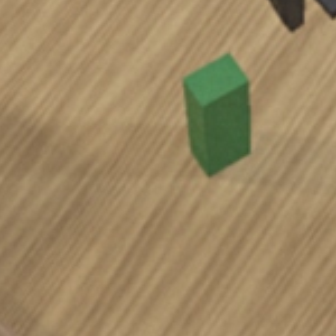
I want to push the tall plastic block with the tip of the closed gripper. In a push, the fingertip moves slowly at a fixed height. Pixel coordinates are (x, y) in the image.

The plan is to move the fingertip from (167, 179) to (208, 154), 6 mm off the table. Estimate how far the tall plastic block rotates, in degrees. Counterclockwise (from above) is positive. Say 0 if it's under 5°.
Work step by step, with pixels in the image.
In the image, it goes mostly right.
The center of mass is at (218, 117). Projected to the push's height, it's at (220, 147).
The push's line passes through the center of mass.
Pushing right, through the center of mass, slides it with almost no turn.
Answer: 0
